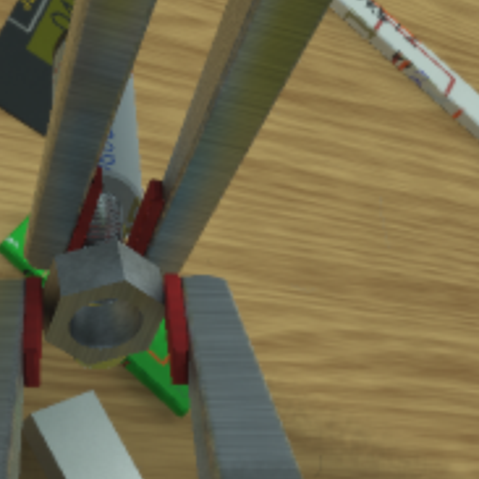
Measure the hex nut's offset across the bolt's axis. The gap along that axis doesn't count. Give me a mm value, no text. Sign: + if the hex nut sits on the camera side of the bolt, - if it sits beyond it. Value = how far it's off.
12
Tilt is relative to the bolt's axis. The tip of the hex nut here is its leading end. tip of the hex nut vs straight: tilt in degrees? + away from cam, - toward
-9°
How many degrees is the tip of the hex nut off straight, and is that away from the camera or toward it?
9°, toward the camera
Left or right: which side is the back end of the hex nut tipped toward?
Right
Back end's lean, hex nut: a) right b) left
a
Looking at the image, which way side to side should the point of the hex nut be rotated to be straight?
Right
